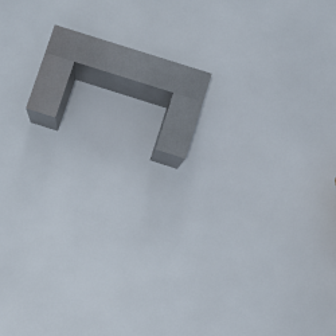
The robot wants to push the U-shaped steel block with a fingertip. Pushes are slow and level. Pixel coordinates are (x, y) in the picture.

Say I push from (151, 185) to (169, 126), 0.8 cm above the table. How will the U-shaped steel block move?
It slides, and turns counterclockwise by about 25° (seen from above).

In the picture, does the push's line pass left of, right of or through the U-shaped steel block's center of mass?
Right of it

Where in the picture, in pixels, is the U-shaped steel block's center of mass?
(121, 89)
